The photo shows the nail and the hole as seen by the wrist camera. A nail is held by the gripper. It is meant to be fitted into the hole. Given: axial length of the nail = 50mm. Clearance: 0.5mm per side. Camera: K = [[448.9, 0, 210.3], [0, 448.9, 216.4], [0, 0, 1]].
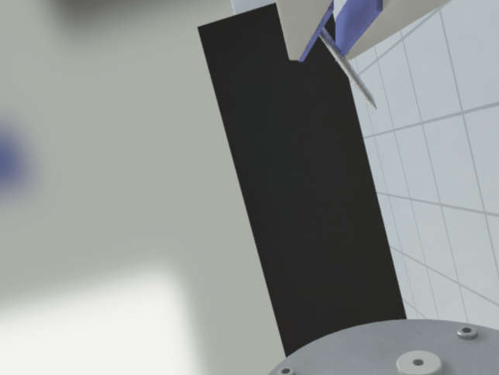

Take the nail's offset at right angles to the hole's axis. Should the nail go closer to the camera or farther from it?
Closer

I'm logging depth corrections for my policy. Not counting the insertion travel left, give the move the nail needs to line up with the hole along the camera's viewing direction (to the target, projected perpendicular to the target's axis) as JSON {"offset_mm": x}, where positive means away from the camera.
{"offset_mm": -3}

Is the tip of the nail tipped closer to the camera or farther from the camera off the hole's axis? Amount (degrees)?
10.9 degrees closer

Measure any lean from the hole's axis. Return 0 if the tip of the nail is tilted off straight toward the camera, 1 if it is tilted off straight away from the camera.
0

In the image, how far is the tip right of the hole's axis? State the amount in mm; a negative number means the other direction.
2

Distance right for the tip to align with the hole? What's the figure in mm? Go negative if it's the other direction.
-2

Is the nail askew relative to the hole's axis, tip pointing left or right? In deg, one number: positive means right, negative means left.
22.6

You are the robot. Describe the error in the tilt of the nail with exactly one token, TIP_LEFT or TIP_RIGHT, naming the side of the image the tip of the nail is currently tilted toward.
TIP_RIGHT

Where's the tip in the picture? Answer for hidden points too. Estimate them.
(376, 109)

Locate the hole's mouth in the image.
(418, 362)

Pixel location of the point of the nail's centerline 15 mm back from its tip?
(345, 65)

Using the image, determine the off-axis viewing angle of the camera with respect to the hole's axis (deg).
54.5

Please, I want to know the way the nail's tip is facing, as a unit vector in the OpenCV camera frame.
[0.55, 0.83, -0.08]

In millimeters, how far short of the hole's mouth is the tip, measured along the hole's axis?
80 mm

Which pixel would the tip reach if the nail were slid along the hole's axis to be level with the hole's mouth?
(423, 356)

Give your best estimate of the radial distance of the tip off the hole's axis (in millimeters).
3
